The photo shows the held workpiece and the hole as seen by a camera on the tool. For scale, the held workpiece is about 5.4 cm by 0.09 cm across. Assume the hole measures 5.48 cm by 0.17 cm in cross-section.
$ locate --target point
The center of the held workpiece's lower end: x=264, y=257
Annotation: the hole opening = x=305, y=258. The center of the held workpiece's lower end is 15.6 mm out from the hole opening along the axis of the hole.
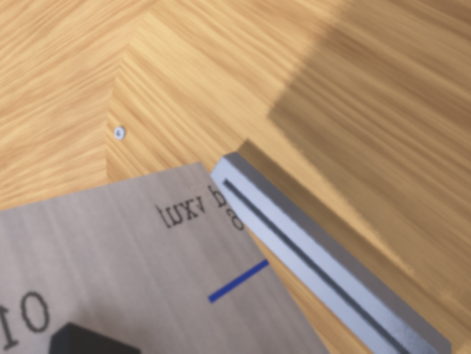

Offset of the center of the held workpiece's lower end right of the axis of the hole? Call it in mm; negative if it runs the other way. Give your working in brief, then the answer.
Tip at x=264, y=257, hole at x=305, y=258
Gap along the axis ≈ 15.6 mm
Pushed straight in, it lands at x=285, y=239
Its miss has a component of 19.8 px left
Scale that way ≈ 4.0 px/mm
Offset = 19.8 / 4.0 = 5.0 mm
So: -5.0
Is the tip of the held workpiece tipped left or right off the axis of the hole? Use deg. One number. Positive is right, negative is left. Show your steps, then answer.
Tip at x=264, y=257
30 mm back along its center line: x=194, y=302
If it were straight, that would be at x=208, y=308
The difference has a component of 15.2 px left
At about 5.0 px/mm, that's 15.2 / 5.0 = 3.0 mm
Its tail end leans asin(3.0 / 30) = 6° that way, so its tip points right
So: +6
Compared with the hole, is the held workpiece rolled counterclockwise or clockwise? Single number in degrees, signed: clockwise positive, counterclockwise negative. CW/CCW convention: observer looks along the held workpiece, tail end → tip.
+12
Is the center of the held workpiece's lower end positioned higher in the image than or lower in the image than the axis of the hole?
Higher
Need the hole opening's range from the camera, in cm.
14.0 cm
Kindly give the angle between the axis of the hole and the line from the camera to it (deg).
25°
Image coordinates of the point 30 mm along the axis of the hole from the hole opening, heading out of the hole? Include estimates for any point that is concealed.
x=264, y=303
